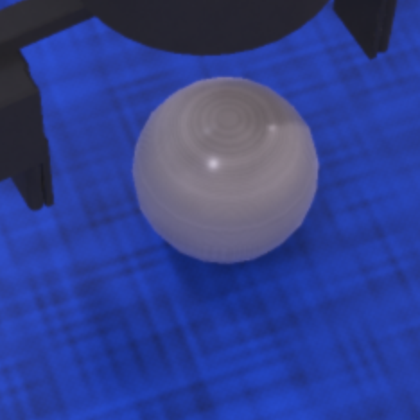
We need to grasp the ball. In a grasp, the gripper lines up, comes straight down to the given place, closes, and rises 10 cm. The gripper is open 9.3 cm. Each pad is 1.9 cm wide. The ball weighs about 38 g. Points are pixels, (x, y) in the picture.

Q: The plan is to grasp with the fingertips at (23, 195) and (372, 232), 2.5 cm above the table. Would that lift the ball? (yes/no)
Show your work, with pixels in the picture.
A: Way in: clear.
The fingers overlap it by 2.4 cm from their tips.
Width at the pads: 4.7 cm
Once gripped, the pads press on it about 20° from head-on.
Weight: about 38 g
Center of mass: (225, 170), 1.5 cm horizontally from the middle of where it's gripped
The pads can hold that.
Answer: yes
